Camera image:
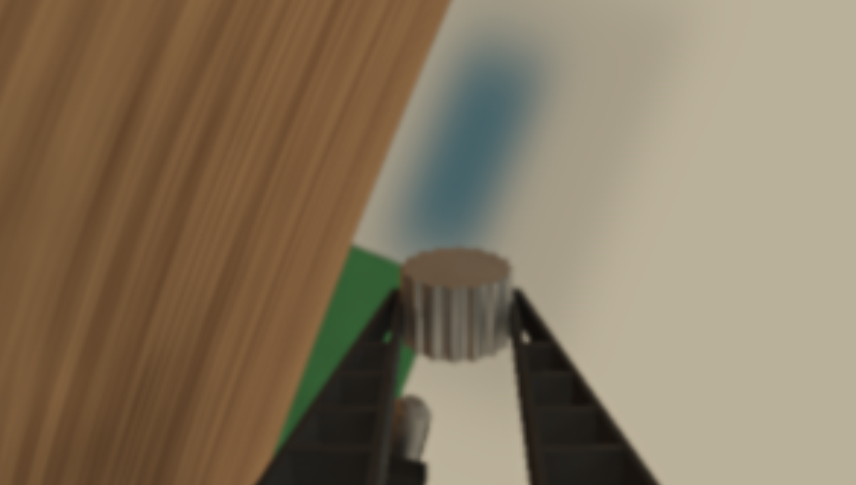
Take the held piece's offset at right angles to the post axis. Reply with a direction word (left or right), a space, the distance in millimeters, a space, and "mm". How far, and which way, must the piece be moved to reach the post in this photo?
left 5.5 mm
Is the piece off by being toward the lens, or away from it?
Away from the lens, 8.7 mm.
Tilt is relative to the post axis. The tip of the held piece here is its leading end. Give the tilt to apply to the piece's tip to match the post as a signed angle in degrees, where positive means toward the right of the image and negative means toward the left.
-14°
